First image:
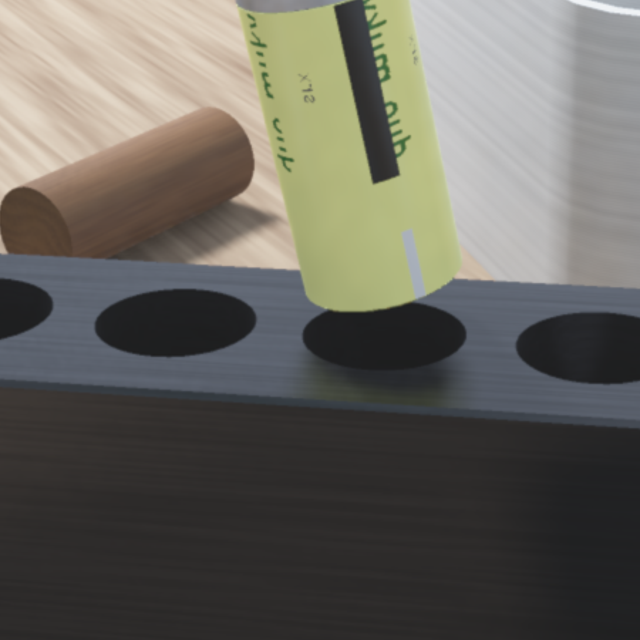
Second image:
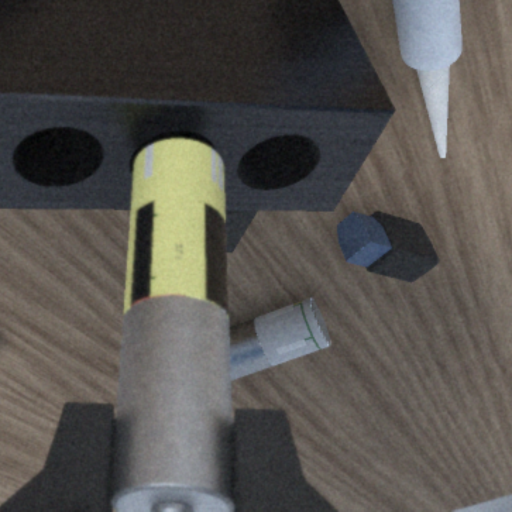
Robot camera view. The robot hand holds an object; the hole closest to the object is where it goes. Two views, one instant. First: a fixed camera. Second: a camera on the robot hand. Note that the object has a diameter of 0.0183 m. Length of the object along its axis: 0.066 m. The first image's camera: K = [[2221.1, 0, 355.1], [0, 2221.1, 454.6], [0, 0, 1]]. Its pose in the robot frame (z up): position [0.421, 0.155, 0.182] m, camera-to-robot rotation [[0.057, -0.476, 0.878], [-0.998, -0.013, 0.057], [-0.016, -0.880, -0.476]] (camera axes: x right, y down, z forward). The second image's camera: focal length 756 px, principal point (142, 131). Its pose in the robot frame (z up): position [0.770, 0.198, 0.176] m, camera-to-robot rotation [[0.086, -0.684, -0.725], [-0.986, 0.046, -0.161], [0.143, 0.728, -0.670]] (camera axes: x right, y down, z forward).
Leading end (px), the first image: (384, 277)
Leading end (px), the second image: (178, 167)
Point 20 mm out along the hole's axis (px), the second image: (190, 238)
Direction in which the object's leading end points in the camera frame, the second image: [0.05, -0.73, 0.68]
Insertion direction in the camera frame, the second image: [-0.14, -0.73, 0.67]
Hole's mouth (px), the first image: (384, 334)
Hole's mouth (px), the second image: (172, 160)
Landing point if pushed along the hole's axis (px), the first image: (384, 319)
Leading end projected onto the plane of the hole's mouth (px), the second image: (174, 148)
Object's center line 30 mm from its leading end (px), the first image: (328, 27)
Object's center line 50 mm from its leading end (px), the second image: (174, 407)

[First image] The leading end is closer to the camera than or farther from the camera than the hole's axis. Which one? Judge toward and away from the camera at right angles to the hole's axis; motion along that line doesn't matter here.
Farther
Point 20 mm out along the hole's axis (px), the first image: (382, 168)
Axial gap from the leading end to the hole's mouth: 5.3 mm

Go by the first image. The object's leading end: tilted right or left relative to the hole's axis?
Right

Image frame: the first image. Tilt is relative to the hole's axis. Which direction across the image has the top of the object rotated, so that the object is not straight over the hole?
Left
